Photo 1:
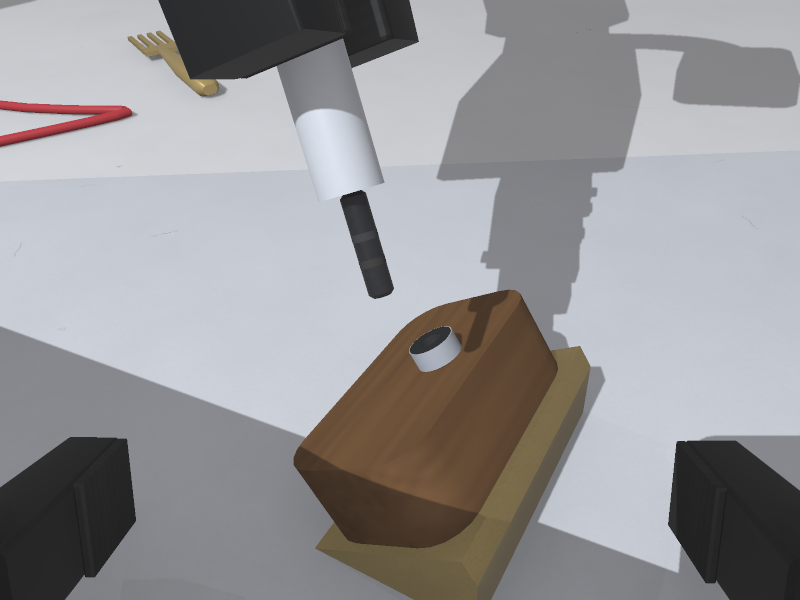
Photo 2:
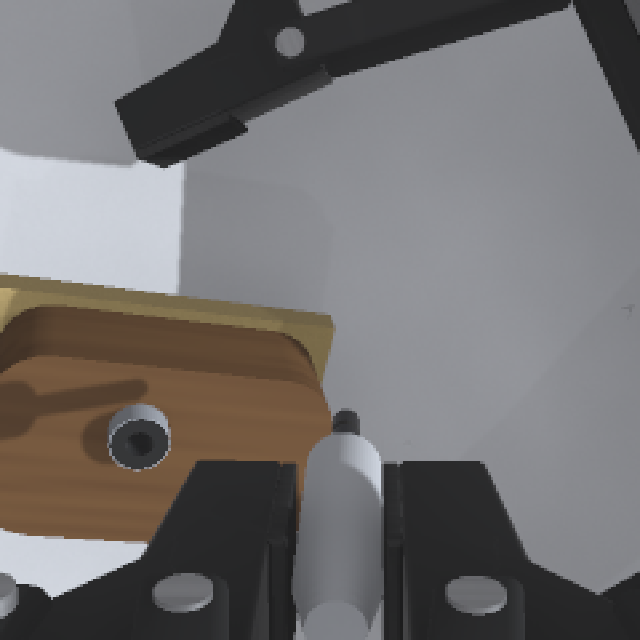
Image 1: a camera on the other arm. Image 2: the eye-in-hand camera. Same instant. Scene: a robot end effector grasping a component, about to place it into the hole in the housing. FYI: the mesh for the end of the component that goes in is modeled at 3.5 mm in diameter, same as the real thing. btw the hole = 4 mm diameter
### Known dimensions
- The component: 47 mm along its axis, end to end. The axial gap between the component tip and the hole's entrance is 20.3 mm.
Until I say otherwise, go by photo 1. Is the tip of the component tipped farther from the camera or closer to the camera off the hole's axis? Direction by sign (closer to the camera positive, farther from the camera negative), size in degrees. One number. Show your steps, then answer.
If it were straight, the component would be seen about 74° from end-on
It's seen about 80° from end-on
Its back end leans 80 - 74 = 6° farther from the camera, so its tip points closer to the camera
=> 6
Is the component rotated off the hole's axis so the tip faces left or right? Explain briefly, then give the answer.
Tip at (382, 295)
30 mm back along its center line: (313, 66)
If it were straight, that would be at (257, 86)
The difference has a component of 60.2 px right
At about 8.27 px/mm, that's 60.2 / 8.27 = 7.3 mm
Its back end leans asin(7.3 / 30) = 14° that way, so its tip points left
=> Left
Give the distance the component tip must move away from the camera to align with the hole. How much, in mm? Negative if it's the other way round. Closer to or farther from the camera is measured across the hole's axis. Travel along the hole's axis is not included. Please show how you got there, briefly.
Photo 1: tip at (382, 295), hole at (430, 340)
Photo 2: tip at (346, 420), hole at (139, 444)
Let g be the gap along the axis, d the offset away from photo 1's camera, and s the offset to the right in photo 1
s ≈ -2.8 mm
In photo 1 it looks 8.2 mm out along the axis: 0.93 g + 0.36 d = 8.2
In photo 2 it looks 26.4 mm across the axis (right is positive): -0.84 d - 0.54 s = 26.4
Solving: g = 20.3 mm, d = -29.6 mm
=> 29.6
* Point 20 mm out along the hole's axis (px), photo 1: (375, 247)
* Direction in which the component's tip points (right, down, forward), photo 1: [0.28, 0.94, 0.19]
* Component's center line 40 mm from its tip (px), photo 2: (337, 586)
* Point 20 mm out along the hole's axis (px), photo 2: (144, 527)
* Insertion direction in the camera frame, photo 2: [-0.20, -0.38, 0.90]
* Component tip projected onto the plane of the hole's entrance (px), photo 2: (318, 347)
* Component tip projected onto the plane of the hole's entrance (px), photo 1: (453, 414)
